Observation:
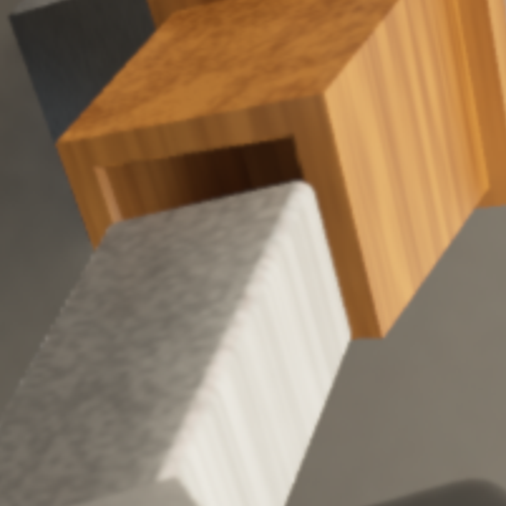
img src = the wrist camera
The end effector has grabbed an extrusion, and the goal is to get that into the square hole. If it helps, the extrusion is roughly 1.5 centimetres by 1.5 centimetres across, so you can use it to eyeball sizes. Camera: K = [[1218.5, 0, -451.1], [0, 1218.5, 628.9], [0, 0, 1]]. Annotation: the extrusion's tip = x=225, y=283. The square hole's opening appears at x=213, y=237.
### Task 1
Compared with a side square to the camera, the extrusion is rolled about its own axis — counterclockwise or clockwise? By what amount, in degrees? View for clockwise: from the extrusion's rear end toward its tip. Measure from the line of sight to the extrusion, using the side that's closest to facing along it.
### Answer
Counterclockwise, 34°
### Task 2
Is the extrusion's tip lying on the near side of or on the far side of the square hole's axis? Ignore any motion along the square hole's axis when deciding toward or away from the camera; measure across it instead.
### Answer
Near side
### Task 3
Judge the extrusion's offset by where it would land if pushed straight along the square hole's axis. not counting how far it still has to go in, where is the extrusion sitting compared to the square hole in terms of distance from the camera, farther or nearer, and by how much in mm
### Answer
nearer, 3.0 mm
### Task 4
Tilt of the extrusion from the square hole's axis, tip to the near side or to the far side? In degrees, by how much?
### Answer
Far side, 7°
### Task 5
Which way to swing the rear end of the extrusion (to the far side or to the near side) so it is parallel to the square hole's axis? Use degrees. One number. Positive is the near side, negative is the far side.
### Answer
-7
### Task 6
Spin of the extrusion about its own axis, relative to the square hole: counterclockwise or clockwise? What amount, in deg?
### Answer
0°
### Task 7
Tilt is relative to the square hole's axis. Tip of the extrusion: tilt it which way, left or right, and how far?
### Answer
8° to the right
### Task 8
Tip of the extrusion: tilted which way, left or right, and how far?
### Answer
8° to the left
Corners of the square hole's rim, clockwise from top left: x=100, y=170, x=287, y=140, x=331, y=307, x=151, y=317
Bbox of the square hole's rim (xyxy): [100, 140, 331, 317]
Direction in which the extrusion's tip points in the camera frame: [0.53, -0.72, 0.44]
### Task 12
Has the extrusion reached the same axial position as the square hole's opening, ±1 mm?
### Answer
No
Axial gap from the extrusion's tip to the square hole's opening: 6.9 mm
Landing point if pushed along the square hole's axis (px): x=265, y=232
